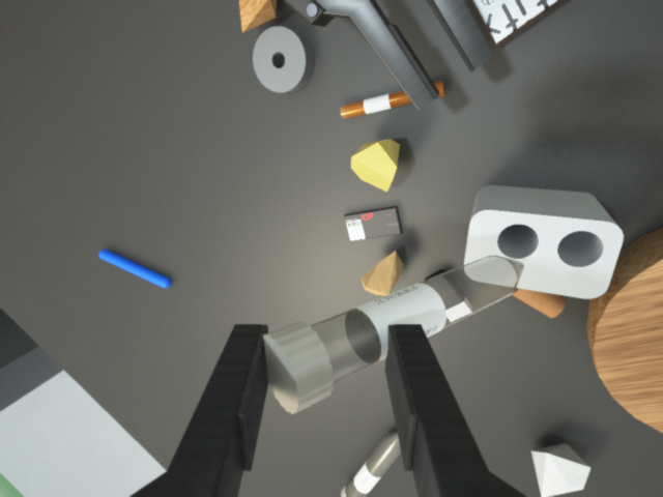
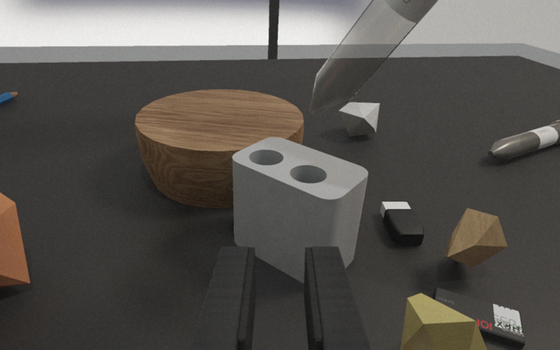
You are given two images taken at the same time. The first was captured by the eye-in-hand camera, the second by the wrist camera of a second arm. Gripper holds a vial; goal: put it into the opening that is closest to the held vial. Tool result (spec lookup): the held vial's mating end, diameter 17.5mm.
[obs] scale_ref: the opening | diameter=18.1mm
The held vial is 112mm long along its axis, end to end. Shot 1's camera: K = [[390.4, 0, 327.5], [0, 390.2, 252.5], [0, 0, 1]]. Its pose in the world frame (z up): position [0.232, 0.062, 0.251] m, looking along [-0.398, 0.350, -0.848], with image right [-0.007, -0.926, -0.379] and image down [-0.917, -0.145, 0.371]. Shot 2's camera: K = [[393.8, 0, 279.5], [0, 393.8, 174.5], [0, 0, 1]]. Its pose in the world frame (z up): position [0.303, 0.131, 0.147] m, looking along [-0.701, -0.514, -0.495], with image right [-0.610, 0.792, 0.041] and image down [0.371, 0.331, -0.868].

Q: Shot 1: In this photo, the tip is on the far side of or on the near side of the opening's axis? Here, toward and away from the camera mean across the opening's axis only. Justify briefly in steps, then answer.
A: Shot 1: tip at (519,266), opening at (517,241)
Shot 2: tip at (313,111), opening at (308,173)
Let g be the gap along the axis, d the offset away from shot 1's camera, and s the offset to the right in shot 1
s ≈ -0.3 mm
In shot 1 it looks 10.2 mm out along the axis: 0.35 g + 0.94 d = 10.2
In shot 2 it looks 27.6 mm out along the axis: 0.87 g + 0.47 d + 0.15 s = 27.6
Solving: g = 32.4 mm, d = -1.2 mm
So: near side

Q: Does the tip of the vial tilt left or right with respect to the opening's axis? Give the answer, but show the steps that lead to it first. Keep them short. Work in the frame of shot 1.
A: Tip at (519,266)
50 mm back along its center line: (437,302)
If it were straight, that would be at (525,331)
The difference has a component of 86.8 px left
At about 3.25 px/mm, that's 86.8 / 3.25 = 26.7 mm
Its rear end leans asin(26.7 / 50) = 32° that way, so its tip points right
So: right

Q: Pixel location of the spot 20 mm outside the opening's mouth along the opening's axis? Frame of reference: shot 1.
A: (519,257)

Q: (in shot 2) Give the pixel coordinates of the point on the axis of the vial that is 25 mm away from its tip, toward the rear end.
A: (347,70)

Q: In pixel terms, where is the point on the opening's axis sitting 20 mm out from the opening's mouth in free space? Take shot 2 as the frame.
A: (311,135)

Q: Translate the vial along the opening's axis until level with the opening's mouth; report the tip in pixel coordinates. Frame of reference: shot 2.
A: (308,174)

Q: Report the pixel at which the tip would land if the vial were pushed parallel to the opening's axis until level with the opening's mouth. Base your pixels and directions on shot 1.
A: (516,239)

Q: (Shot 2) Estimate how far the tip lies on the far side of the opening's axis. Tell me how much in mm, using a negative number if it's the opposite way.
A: -1.1
